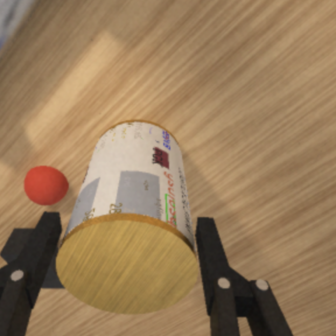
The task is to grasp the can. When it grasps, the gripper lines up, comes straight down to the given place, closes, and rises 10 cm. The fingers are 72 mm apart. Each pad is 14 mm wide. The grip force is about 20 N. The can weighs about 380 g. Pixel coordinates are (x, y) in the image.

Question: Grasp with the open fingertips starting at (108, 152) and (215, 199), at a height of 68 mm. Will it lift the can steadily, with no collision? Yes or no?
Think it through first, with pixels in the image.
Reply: Way in: clear.
The fingers overlap it by 42 mm from their tips.
They meet a corner or a slope.
That's too steep for friction to hold.
Answer: No
